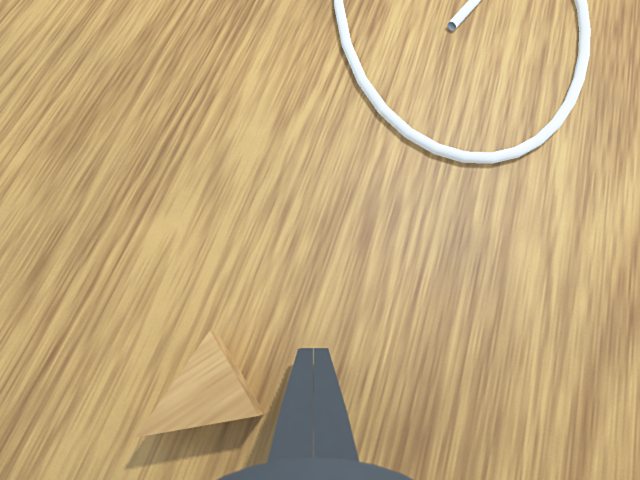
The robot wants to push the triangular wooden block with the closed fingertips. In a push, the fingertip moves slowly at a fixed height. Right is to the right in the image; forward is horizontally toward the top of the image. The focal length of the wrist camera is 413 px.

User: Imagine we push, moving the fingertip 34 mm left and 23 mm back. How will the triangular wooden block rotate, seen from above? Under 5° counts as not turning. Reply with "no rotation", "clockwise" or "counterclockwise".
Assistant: clockwise

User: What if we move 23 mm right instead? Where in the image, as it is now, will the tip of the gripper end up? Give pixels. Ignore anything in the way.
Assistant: [366, 358]

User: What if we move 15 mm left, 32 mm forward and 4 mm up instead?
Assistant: [280, 286]

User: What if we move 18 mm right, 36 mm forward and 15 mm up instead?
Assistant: [354, 270]
